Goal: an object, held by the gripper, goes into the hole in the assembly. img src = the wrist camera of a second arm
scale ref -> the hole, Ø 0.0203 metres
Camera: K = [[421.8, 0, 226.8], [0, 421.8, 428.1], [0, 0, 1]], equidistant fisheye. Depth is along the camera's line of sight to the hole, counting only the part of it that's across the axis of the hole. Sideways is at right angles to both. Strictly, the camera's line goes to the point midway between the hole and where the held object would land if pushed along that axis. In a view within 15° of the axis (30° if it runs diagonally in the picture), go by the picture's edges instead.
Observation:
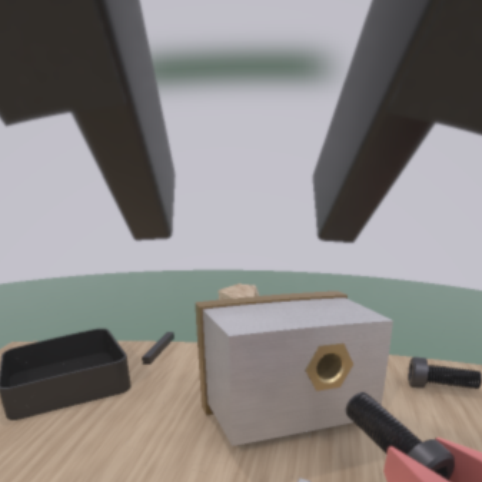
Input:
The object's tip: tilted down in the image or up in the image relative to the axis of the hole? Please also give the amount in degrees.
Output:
Up, 1°
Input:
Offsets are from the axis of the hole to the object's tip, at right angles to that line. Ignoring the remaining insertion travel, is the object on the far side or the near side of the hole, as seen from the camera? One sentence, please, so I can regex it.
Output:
It is on the far side.
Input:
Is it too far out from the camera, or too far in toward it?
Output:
Too far out from the camera, 5.0 mm.
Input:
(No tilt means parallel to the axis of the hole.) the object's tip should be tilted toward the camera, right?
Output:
no
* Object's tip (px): x=357, y=404
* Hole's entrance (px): x=330, y=367
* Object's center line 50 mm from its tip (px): x=407, y=451
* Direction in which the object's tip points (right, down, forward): [-0.35, -0.55, 0.76]
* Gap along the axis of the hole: 39.5 mm
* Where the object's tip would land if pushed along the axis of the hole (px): x=327, y=379
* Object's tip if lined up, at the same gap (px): x=360, y=391
